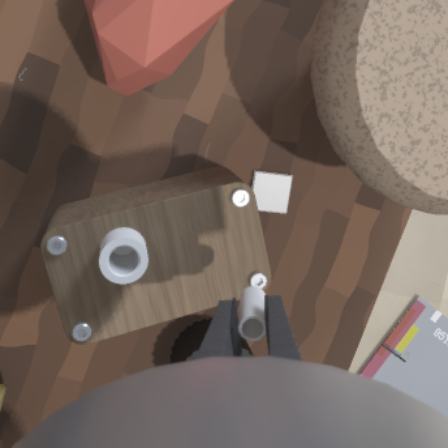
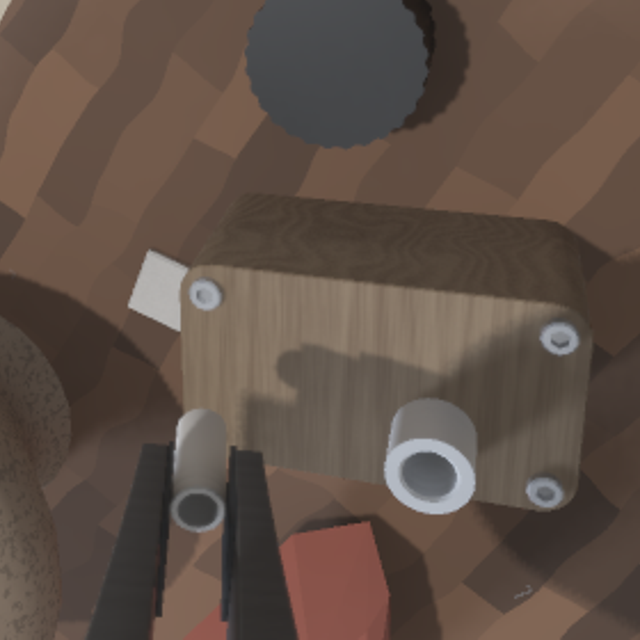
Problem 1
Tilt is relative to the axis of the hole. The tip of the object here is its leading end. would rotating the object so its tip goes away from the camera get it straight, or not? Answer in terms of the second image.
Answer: no

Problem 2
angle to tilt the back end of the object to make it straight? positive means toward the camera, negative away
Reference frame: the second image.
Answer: -3°

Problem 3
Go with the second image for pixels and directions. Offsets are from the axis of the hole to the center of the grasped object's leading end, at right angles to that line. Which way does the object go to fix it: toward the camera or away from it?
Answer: Away from the camera, 8 mm.

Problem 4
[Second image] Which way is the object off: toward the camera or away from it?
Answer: Toward the camera, 8 mm.

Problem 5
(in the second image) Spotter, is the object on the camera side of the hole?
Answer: Yes

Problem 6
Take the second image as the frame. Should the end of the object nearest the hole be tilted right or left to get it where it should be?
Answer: right

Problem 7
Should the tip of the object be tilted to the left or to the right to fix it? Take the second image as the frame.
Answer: The tip should be tilted to the right.

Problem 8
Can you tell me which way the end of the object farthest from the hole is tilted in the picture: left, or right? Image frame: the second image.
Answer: Right

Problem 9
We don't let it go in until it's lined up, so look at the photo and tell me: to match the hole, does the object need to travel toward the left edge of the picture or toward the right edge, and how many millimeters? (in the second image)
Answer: Toward the right edge, 37 mm
